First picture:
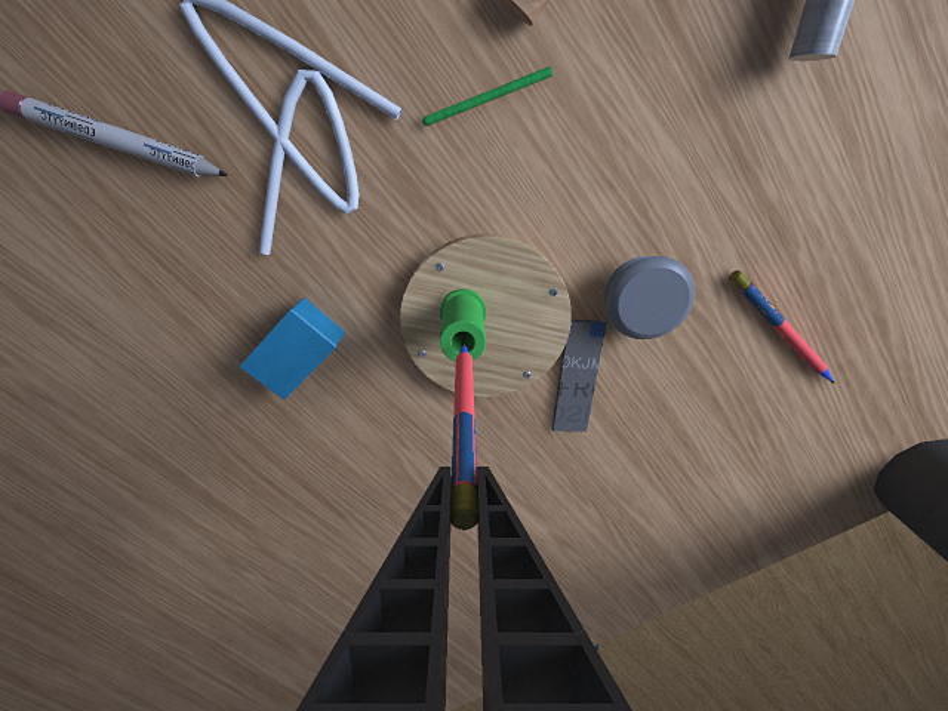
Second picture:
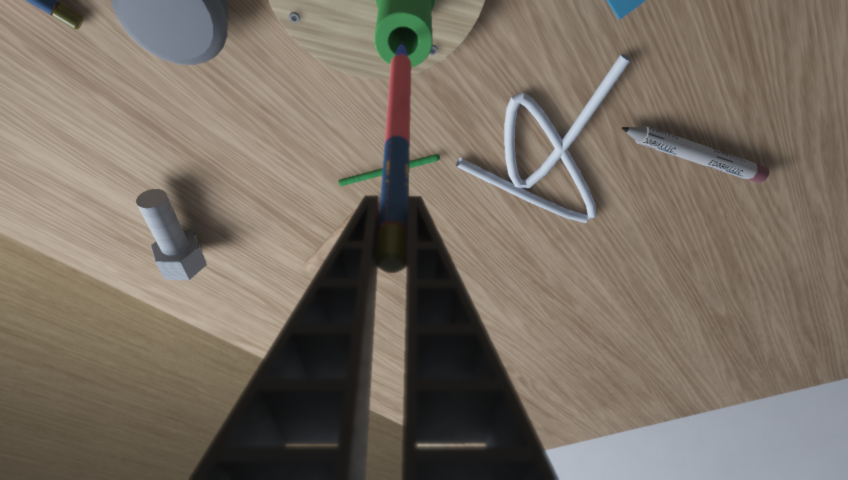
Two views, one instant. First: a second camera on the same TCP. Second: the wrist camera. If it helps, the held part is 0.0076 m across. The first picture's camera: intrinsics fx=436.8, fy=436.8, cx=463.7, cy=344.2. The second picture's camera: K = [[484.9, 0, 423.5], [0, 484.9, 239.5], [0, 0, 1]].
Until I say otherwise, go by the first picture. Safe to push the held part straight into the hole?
Yes. It's lined up and straight, so push it straight in.
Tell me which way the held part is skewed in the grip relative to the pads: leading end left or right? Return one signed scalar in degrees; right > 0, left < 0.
0
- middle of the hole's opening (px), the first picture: (462, 342)
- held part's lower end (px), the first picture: (464, 344)
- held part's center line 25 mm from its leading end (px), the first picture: (464, 367)
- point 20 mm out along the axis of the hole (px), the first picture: (462, 360)
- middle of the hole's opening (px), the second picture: (403, 41)
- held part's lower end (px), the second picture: (402, 42)
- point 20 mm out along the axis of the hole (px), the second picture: (402, 67)
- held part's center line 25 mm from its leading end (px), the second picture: (400, 75)
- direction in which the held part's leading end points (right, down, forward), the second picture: [-0.01, -0.74, 0.67]
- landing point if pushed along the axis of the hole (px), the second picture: (402, 40)
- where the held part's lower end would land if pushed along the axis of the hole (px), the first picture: (464, 343)
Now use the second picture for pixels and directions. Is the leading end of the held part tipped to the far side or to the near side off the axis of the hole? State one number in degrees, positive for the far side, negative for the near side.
0
